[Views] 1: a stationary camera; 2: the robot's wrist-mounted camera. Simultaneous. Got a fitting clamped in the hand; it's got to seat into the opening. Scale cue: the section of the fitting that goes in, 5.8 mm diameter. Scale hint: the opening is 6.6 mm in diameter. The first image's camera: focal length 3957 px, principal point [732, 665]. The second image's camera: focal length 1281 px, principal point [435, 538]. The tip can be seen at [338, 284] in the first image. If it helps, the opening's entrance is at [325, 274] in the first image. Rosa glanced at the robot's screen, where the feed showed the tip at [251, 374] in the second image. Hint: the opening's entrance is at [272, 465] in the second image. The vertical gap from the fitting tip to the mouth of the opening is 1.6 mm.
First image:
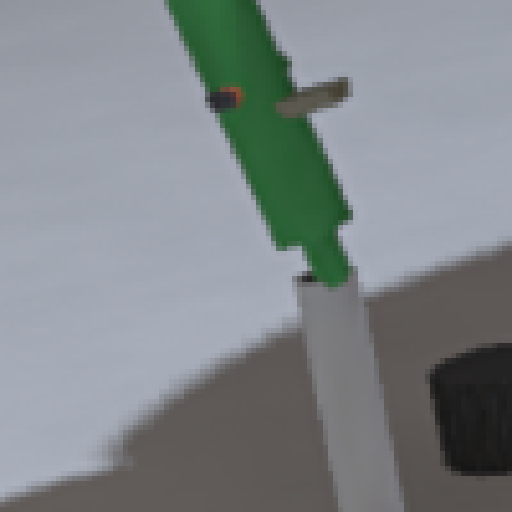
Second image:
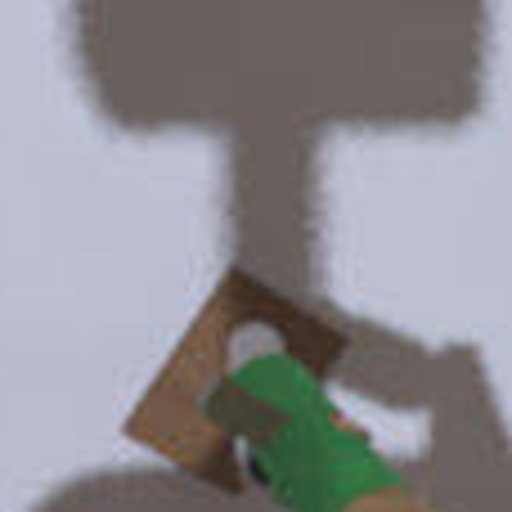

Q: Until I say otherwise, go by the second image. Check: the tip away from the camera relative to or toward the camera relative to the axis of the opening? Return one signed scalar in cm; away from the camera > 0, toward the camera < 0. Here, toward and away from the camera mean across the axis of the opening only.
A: -1.51

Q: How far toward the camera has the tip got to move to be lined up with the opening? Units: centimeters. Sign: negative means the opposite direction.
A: -1.51
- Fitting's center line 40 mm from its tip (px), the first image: [224, 29]
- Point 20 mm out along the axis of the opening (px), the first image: [299, 143]
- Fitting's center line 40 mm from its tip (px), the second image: [346, 496]
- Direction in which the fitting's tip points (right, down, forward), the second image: [-0.39, -0.45, 0.80]
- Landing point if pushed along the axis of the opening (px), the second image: [251, 370]
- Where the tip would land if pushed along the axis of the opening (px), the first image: [340, 294]

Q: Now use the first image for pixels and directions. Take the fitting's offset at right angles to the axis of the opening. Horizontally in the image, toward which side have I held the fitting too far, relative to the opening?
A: The right.

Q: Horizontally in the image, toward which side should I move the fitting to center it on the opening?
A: The left.
